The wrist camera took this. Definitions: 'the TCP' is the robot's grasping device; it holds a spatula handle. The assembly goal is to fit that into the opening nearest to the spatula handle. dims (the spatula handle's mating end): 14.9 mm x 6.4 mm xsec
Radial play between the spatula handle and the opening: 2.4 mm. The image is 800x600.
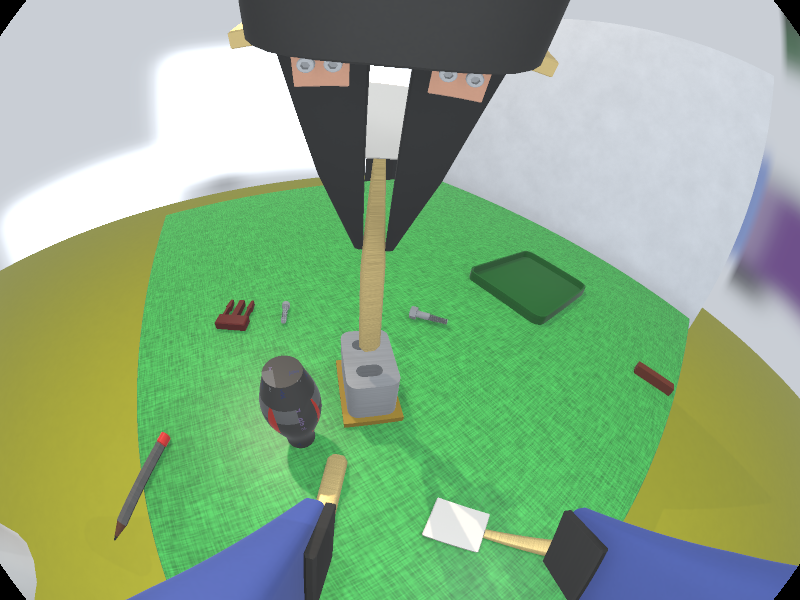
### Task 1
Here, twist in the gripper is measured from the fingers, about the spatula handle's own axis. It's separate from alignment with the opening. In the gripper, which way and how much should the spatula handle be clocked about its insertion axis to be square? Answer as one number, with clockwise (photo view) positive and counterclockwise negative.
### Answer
16°
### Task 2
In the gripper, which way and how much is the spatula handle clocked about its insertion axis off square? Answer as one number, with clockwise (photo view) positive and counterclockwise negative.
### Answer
-16°
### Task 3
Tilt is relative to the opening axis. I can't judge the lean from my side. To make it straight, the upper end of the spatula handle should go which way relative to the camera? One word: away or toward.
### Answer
toward
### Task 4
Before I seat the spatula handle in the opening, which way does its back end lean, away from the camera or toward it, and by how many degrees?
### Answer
Away from the camera, by 5 degrees.
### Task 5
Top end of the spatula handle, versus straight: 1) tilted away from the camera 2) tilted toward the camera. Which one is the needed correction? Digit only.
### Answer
2
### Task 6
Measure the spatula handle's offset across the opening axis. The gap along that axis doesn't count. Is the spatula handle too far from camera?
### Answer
Yes
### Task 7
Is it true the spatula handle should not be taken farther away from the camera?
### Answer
Yes
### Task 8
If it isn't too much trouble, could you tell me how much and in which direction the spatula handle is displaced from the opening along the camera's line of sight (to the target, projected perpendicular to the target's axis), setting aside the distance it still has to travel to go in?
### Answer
3.4 mm away from the camera
